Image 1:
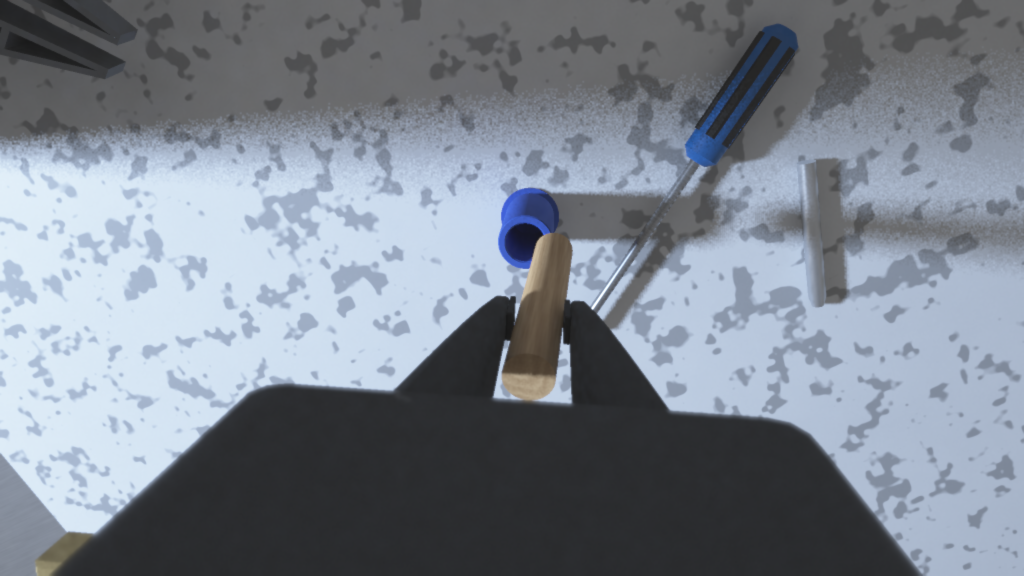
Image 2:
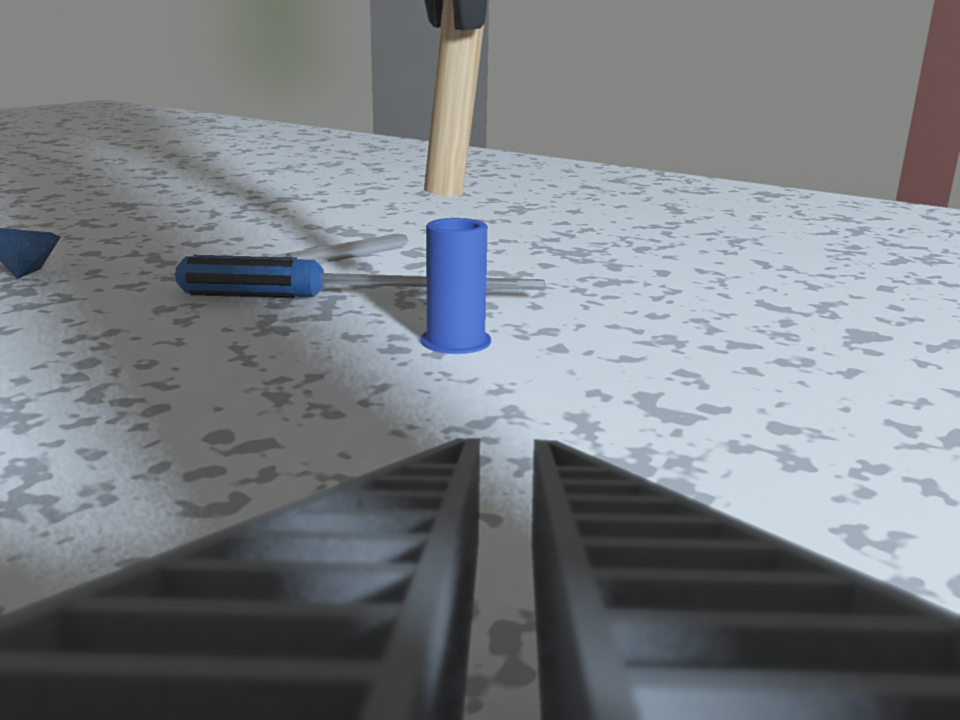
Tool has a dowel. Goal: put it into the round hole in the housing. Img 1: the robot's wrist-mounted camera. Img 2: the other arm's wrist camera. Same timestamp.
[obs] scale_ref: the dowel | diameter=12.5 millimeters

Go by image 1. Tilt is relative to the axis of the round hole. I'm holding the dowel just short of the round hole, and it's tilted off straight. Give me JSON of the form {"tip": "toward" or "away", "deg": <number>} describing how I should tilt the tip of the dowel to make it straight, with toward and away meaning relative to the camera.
{"tip": "away", "deg": 6}
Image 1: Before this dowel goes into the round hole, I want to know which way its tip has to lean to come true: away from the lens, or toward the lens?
Away from the lens
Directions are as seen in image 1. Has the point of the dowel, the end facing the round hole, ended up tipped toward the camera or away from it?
Toward the camera
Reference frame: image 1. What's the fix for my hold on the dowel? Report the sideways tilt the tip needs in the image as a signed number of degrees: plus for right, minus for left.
-3°
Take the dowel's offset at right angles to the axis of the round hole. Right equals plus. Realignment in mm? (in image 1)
-10 mm
